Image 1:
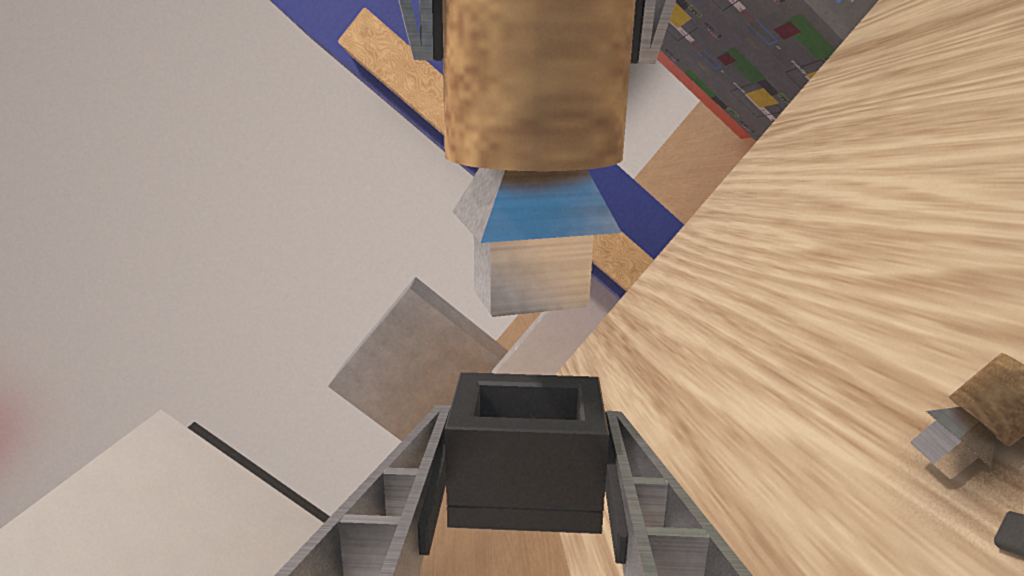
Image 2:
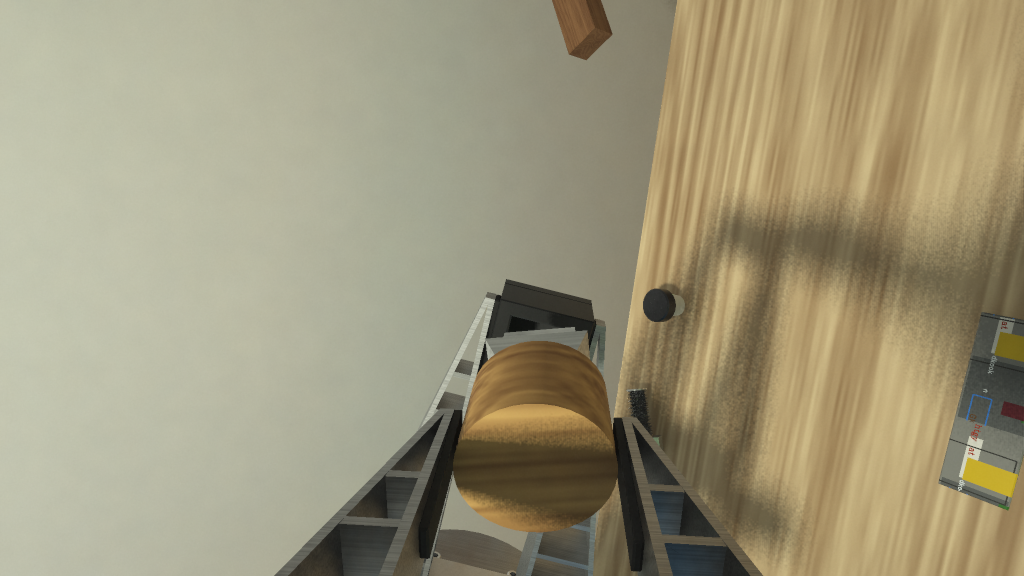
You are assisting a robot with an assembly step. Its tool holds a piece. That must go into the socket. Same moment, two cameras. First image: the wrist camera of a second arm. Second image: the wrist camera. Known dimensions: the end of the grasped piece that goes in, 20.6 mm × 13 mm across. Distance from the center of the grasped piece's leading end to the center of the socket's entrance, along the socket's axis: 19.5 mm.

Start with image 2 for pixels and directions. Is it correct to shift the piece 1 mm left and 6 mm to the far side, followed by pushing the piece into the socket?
No. Twist the piece 20° clockwise, as seen from its rear end. Then make that move, and push it straight in.
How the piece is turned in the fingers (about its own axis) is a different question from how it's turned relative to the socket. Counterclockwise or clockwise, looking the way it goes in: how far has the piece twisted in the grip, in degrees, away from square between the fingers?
counterclockwise, 8 degrees
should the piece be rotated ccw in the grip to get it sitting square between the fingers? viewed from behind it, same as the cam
no
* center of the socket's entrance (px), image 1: [527, 399]
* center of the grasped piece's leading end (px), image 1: [530, 300]
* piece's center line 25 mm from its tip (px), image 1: [533, 180]
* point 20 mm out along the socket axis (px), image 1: [529, 309]
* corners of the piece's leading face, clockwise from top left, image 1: [476, 294], [563, 286], [585, 307], [492, 317]
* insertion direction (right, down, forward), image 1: [-0.01, 0.94, 0.33]
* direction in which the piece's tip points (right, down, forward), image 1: [-0.02, 0.93, 0.36]
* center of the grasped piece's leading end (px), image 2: [541, 349]
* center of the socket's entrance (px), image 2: [538, 343]
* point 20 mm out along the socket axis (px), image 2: [536, 368]
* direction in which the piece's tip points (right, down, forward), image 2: [0.07, -0.32, 0.94]
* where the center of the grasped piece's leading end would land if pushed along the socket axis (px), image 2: [543, 326]
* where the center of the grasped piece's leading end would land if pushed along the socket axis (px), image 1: [528, 385]
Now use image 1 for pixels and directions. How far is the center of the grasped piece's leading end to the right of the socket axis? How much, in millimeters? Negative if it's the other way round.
0
